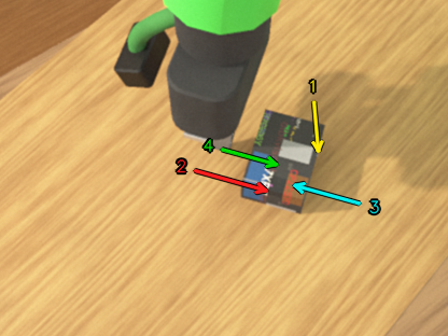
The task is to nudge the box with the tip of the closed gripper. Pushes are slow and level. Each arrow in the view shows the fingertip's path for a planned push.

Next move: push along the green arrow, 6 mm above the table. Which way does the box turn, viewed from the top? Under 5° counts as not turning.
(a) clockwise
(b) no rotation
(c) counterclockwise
b
